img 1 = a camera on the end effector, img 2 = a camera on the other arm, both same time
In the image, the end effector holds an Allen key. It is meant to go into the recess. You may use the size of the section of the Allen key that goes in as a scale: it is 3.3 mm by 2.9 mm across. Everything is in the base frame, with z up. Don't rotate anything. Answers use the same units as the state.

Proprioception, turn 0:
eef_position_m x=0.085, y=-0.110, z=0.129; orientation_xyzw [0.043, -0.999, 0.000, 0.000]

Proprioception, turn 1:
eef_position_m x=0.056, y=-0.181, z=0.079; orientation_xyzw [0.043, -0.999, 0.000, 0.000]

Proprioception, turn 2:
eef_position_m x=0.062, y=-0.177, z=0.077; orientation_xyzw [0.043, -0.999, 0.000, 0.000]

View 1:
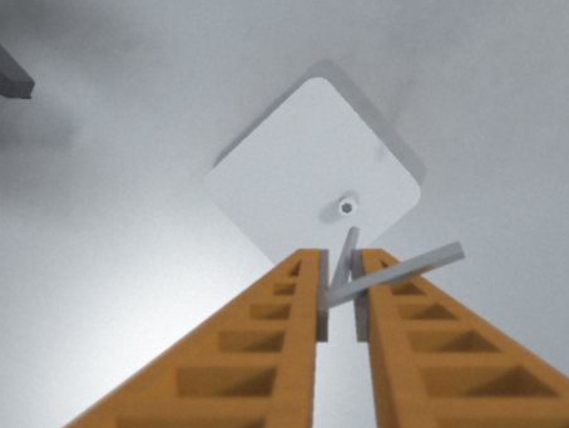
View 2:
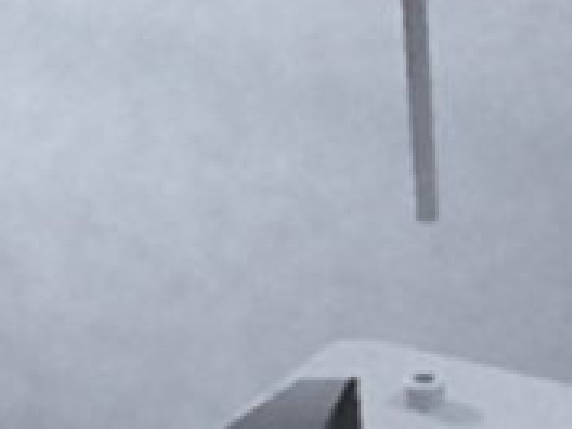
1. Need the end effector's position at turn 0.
x=0.085, y=-0.110, z=0.129
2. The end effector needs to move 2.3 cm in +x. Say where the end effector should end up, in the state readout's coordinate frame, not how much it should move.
x=0.085, y=-0.177, z=0.077
